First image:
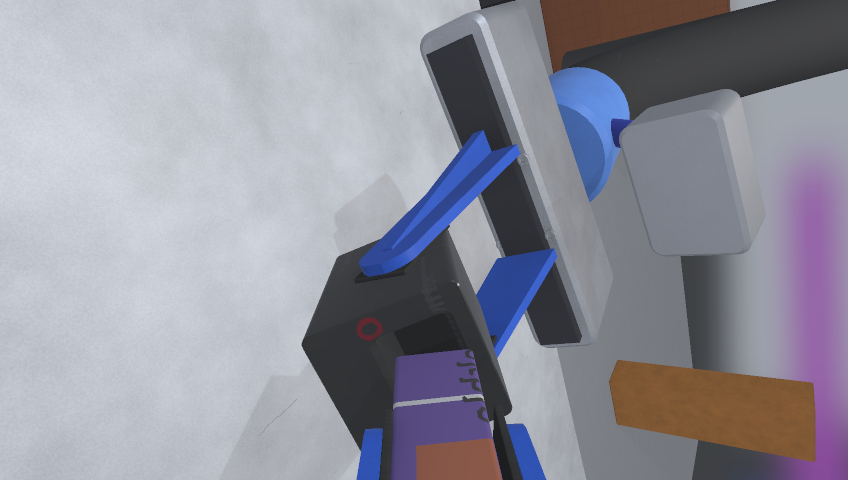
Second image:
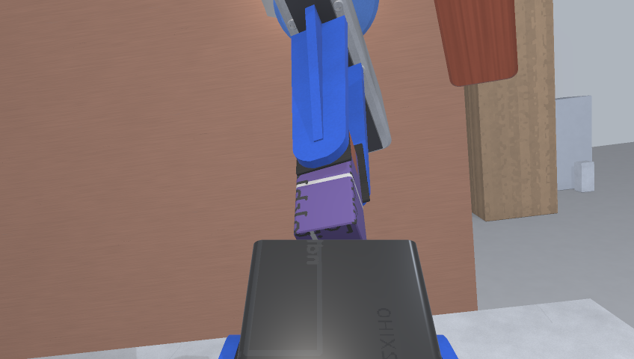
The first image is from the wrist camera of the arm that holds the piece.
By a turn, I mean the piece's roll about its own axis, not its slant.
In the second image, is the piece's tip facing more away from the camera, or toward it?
toward

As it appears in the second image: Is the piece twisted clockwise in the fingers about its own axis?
yes

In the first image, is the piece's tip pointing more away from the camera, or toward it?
away

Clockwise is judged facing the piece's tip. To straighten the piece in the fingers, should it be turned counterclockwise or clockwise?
counterclockwise

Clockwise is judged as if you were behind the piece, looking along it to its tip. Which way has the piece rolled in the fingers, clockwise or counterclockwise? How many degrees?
4.7° counterclockwise
